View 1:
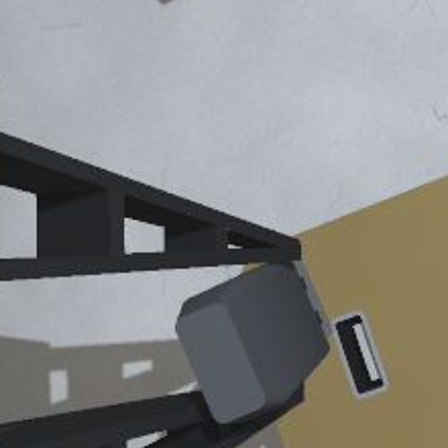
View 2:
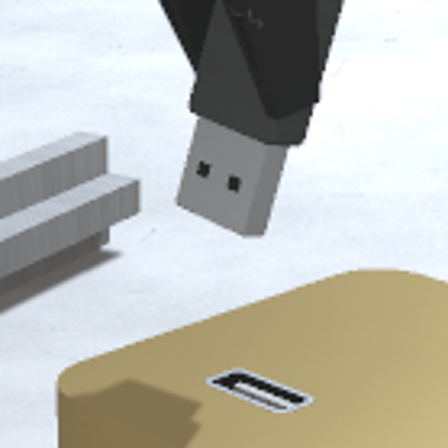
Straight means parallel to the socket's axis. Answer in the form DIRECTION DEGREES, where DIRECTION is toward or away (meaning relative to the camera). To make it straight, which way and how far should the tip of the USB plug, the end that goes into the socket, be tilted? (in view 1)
toward 15

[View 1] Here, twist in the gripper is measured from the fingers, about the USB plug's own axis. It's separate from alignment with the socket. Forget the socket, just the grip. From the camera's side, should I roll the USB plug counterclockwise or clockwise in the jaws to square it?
clockwise

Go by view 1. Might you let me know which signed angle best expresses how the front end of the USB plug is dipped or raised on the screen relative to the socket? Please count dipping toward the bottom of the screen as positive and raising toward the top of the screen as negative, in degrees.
-6°

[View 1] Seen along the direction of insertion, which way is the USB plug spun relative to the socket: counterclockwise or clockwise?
It's spun counterclockwise.

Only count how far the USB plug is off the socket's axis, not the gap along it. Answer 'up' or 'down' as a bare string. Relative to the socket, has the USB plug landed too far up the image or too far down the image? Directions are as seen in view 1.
up
